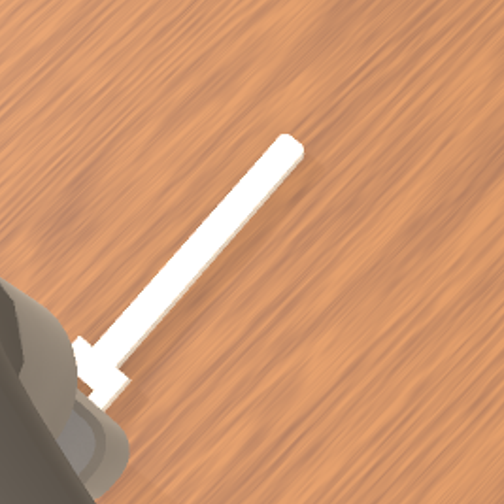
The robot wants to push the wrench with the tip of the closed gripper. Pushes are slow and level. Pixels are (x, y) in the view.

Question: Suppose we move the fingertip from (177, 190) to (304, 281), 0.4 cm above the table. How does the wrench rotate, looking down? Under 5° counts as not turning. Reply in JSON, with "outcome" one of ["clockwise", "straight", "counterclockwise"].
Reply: {"outcome": "clockwise"}

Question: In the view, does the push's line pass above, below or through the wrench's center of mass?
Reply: Above it

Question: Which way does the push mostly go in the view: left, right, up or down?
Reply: right
